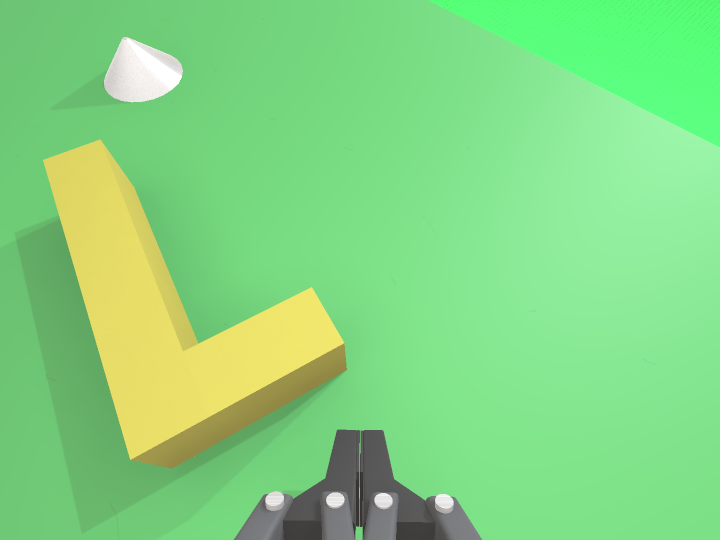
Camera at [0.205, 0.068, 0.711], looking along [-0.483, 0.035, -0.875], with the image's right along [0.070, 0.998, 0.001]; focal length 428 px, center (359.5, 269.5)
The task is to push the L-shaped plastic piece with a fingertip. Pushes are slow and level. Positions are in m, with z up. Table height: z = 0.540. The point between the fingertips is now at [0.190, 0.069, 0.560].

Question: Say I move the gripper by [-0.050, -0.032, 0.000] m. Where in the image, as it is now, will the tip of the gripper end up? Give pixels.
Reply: [266, 319]

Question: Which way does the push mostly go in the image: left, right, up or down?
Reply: up

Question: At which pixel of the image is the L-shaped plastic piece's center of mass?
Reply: [166, 305]

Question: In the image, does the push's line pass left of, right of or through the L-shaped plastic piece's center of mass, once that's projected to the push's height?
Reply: Right of it

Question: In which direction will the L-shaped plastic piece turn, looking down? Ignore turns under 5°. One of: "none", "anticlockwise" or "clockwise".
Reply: anticlockwise

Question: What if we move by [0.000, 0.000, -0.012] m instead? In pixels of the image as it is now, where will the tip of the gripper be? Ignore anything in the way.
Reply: [359, 459]

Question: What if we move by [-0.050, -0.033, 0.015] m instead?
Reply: [256, 303]

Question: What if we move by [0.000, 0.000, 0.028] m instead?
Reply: [360, 444]

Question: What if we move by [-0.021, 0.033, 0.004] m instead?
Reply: [452, 380]
